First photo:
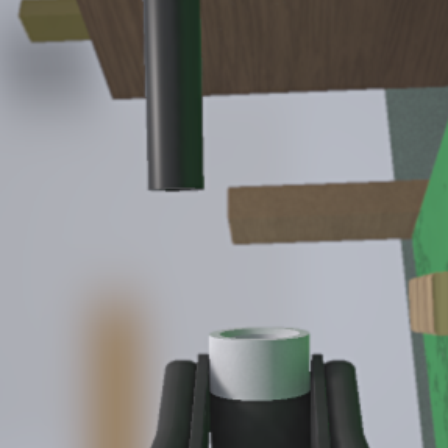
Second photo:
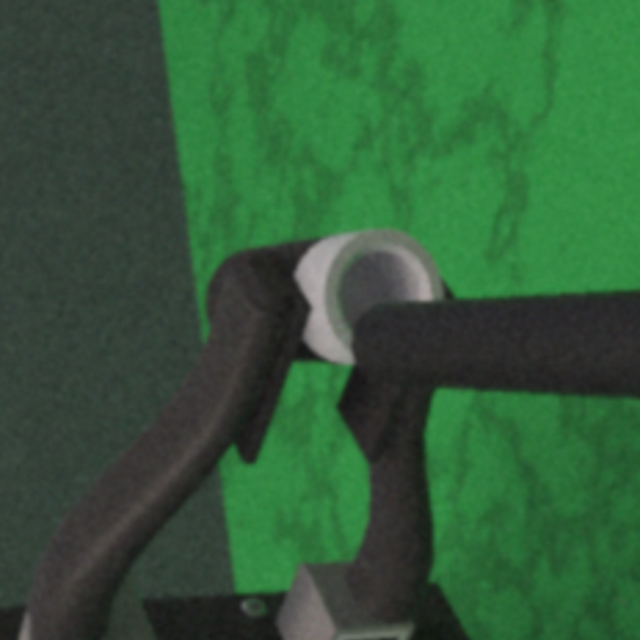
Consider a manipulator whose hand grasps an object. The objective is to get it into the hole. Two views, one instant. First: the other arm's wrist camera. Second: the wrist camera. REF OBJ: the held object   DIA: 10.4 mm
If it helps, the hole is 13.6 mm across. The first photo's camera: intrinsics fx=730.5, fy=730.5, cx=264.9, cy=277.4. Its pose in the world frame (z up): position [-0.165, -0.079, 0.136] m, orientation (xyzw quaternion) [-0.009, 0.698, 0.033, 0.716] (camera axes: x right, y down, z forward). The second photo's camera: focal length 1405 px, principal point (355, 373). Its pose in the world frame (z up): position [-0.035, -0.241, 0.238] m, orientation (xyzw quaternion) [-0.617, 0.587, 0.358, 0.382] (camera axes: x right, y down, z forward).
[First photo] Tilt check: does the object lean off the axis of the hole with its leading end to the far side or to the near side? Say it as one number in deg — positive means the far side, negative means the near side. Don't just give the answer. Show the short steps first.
Leading end at (176, 189)
30 mm back along its center line: (172, 24)
If it were straight, that would be at (172, 24)
The difference has a component of 0.0 px to the near side
At about 1.61 px/mm, that's 0.0 / 1.61 = 0.0 mm
Its rear end leans asin(0.0 / 30) = 0° that way
Answer: 0

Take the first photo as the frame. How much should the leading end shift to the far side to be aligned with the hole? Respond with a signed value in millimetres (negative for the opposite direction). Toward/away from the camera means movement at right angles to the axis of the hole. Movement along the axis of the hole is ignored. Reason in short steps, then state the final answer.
The first photo: leading end at (176, 189), hole at (259, 333)
The second photo: leading end at (387, 344), hole at (384, 296)
Let g be the gap along the axis, d the offset away from the first photo's camera, and s the offset to the right in the first photo
s ≈ -15.3 mm
In the first photo it looks 26.7 mm out along the axis: 0.99 g + 0.13 d + 0.01 s = 26.7
In the second photo it looks 5.9 mm across the axis (down is positive): -1.0 d + 0.04 s = 5.9
Solving: g = 28.0 mm, d = -6.5 mm
Answer: 6.5

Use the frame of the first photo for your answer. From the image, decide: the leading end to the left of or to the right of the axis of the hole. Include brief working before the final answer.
Leading end at (176, 189), hole at (259, 333)
Gap along the axis ≈ 27.9 mm
Pushed straight in, it lands at (179, 339)
Its miss has a component of 79.8 px left
Scale that way ≈ 5.21 px/mm
Offset = 79.8 / 5.21 = 15.3 mm
Answer: Left
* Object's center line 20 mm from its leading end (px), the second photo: (475, 344)
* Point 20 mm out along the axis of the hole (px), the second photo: (457, 292)
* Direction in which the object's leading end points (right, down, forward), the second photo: [-0.47, -0.02, 0.88]
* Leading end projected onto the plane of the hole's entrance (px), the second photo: (291, 344)
